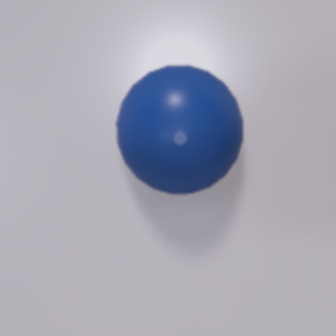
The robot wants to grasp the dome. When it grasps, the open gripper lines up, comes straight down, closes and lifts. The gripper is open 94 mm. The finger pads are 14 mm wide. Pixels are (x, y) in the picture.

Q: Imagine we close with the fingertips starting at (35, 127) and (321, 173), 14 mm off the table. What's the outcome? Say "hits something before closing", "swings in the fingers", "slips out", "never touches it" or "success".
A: slips out
